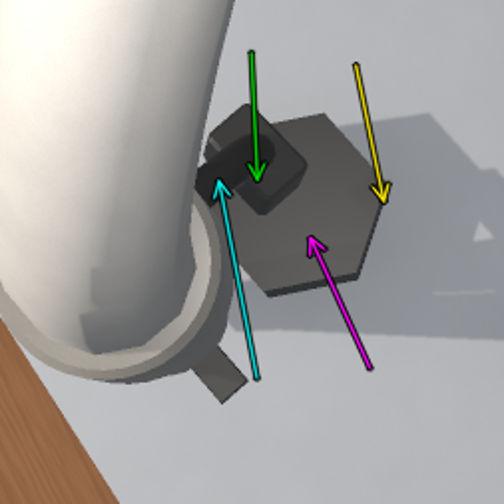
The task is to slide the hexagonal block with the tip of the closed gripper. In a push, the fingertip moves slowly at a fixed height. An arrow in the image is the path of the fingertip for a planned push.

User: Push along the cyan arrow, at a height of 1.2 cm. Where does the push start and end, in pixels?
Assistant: From (256, 378) to (219, 181)

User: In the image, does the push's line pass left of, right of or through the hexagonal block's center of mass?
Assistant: Left of it

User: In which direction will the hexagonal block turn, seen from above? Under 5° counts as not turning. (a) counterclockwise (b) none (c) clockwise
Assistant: c
